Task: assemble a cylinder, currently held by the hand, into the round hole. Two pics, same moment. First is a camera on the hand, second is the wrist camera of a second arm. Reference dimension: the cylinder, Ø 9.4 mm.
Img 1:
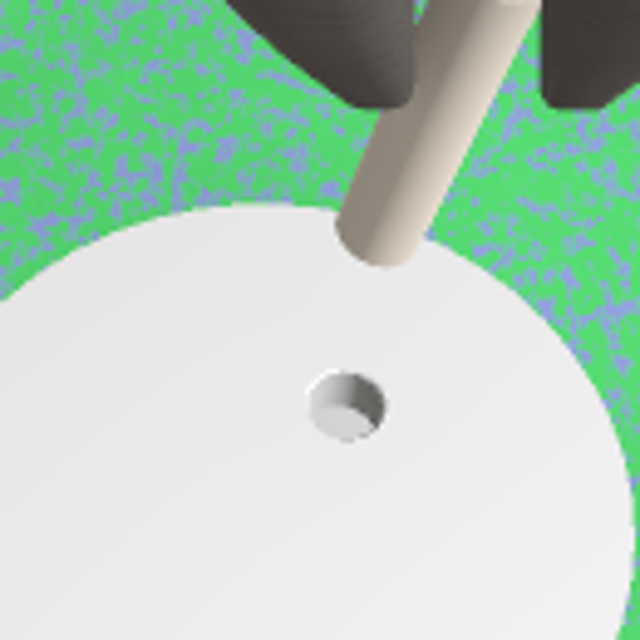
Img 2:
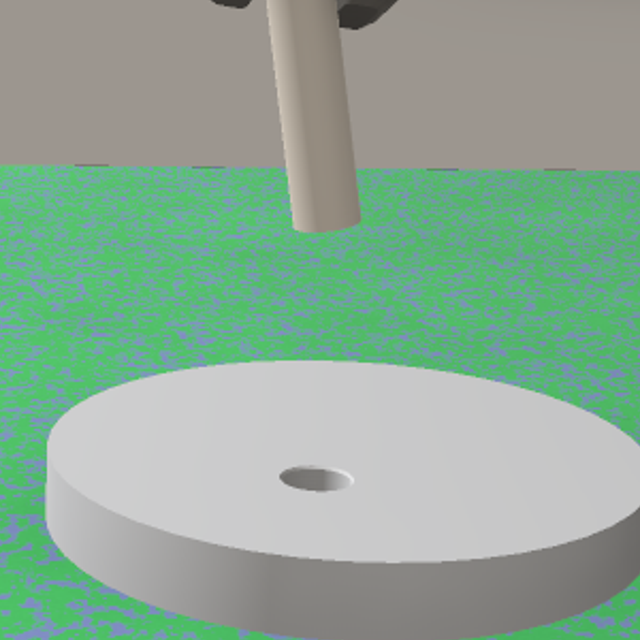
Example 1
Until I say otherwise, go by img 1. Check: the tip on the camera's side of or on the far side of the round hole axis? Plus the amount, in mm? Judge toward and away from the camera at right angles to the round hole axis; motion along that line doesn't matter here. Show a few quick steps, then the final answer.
Img 1: tip at x=377, y=231, round hole at x=345, y=403
Img 2: tip at x=327, y=223, round hole at x=316, y=478
Let g be the gap along the axis, d the offset away from img 1's camera, and s the offset to the right in img 1
s ≈ 0.1 mm
In img 1 it looks 19.1 mm out along the axis: 0.5 g + 0.86 d = 19.1
In img 2 it looks 34.3 mm out along the axis: 0.94 g - 0.33 d - 0.02 s = 34.3
Solving: g = 36.8 mm, d = 0.8 mm
Answer: 0.8 mm to the far side
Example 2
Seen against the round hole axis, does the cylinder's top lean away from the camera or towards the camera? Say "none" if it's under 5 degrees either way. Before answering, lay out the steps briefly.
If it were straight, the cylinder would be seen about 37° from end-on
It's seen about 39° from end-on
Its top leans 39 - 37 = 2° away from the camera, so its tip points towards the camera
Answer: none
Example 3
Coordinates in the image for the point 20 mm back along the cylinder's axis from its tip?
x=431, y=114
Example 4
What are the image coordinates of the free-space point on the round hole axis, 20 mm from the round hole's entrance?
x=360, y=319
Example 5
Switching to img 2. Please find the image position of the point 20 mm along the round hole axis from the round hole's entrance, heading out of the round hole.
x=323, y=339
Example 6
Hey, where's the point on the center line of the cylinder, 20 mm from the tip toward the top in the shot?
x=310, y=80
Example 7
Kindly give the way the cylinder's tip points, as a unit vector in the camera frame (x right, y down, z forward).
[0.12, 0.98, 0.17]
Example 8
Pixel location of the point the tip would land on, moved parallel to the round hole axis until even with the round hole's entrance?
x=316, y=479
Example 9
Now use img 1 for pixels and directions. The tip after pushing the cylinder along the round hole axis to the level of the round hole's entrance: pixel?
x=347, y=399
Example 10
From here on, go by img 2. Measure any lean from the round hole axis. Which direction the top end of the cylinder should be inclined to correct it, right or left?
It should be inclined to the right.
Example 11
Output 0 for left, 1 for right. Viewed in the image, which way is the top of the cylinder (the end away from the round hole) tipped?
0
